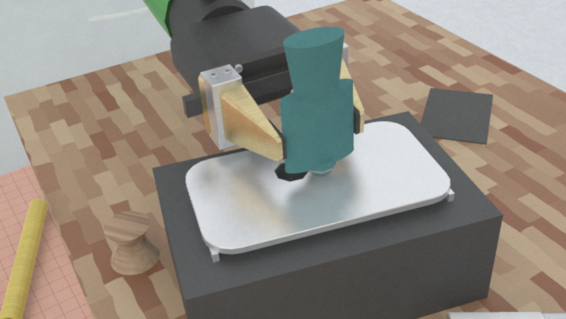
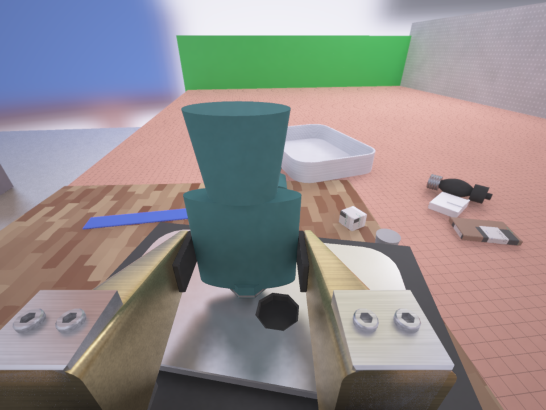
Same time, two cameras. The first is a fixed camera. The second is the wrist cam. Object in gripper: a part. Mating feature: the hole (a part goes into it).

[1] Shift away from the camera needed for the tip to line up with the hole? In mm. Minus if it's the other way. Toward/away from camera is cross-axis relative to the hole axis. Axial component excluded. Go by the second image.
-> -10.5
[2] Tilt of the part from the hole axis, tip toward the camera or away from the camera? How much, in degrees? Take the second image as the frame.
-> Away, 1.4 degrees
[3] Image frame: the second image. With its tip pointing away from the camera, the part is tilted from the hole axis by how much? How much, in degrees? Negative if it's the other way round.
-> 1.4
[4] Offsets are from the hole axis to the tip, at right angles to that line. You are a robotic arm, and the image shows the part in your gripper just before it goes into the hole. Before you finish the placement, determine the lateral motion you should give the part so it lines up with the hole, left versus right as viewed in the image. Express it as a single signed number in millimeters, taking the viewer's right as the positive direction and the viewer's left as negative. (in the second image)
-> +12.0 mm
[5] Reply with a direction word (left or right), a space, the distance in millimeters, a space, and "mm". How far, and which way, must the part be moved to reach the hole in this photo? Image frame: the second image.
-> right 12.0 mm
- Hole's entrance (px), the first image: [291, 171]
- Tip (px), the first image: [320, 172]
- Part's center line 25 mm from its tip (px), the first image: [318, 133]
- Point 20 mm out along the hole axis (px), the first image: [289, 140]
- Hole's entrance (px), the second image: [277, 310]
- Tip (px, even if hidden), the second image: [249, 291]
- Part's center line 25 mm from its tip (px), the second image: [246, 248]
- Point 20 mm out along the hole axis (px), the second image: [277, 275]
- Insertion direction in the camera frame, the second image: [0.00, 0.86, 0.52]
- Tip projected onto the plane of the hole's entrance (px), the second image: [249, 291]
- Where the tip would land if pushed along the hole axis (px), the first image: [320, 173]
